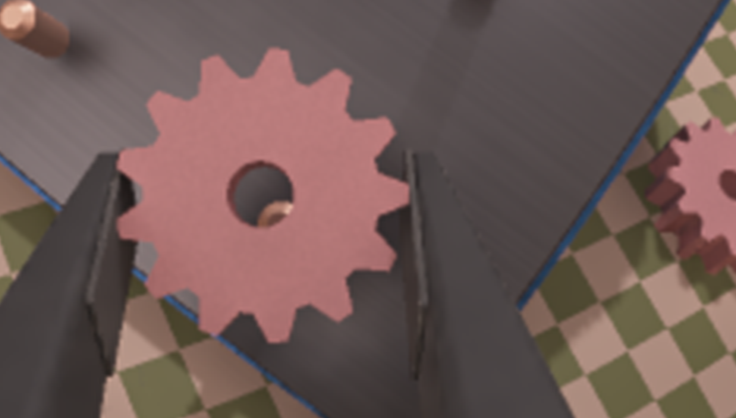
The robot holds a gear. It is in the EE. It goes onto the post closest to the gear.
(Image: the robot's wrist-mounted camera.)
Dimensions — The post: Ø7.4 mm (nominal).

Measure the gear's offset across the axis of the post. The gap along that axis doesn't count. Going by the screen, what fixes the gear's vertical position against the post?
Bring it lower

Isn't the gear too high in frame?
Yes

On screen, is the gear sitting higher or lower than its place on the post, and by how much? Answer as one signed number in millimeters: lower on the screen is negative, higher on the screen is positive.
+3.5 mm

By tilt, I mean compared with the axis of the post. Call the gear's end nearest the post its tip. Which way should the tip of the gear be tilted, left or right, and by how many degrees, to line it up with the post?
Right, 5 degrees

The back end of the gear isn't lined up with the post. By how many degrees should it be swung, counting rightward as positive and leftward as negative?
-5°

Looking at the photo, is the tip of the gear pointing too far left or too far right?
It's pointing too far left.
